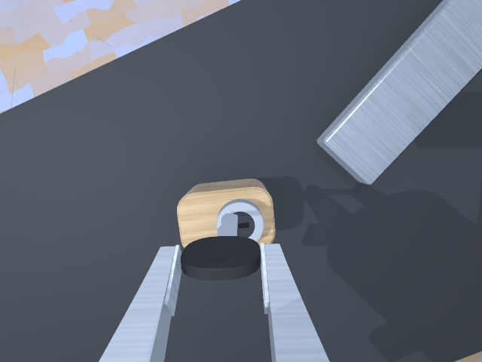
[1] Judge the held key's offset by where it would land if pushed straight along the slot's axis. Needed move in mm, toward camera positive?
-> -5.8 mm
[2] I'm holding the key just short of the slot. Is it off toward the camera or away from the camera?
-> It's off toward the camera.
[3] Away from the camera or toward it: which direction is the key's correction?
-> Away from the camera.
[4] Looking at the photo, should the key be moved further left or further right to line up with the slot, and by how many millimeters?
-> Further right, 5.8 mm
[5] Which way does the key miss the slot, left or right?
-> left
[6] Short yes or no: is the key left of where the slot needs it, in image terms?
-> Yes
